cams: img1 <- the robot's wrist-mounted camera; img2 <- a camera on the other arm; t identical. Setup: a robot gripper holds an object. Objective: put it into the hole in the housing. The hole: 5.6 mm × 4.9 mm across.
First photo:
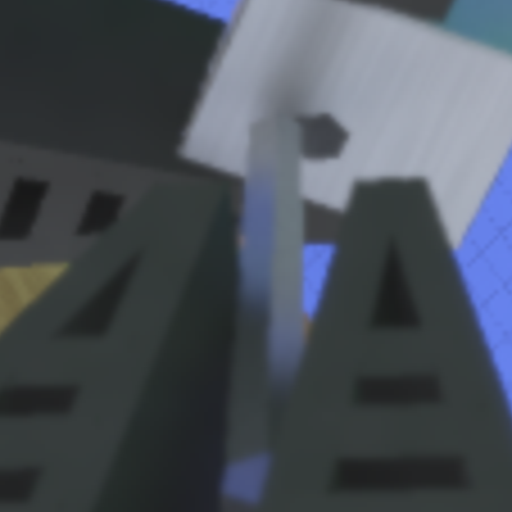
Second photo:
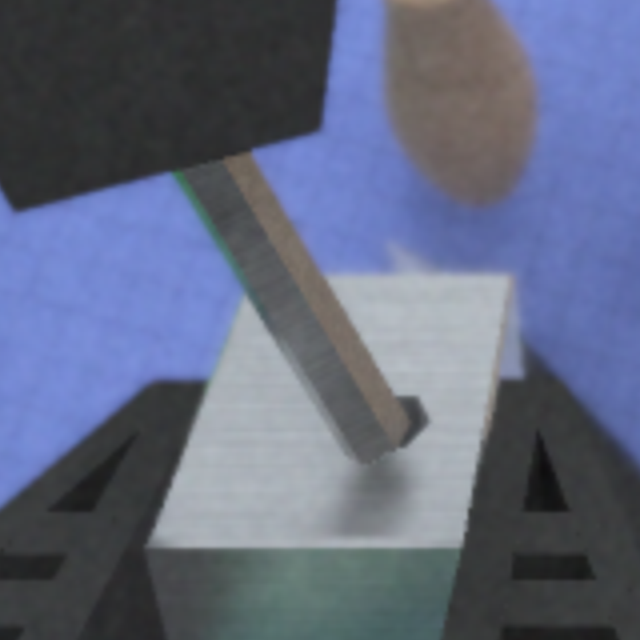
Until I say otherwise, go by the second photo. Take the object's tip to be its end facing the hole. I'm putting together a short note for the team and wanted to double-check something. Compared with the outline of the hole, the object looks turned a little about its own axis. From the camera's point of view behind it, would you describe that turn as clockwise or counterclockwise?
Counterclockwise
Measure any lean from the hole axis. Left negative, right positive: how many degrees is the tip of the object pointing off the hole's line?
19°
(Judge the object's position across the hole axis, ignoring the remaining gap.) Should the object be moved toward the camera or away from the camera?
away from the camera
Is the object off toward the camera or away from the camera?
toward the camera
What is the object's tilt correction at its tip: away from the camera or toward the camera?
The tip needs 10° away from the camera.
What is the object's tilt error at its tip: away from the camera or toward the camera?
The tip is off by 10° toward the camera.
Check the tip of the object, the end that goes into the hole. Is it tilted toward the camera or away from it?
Toward the camera
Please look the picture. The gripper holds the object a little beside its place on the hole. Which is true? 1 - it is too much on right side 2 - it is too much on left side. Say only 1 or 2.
2
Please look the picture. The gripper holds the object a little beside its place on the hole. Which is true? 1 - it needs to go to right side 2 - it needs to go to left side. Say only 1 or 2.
1
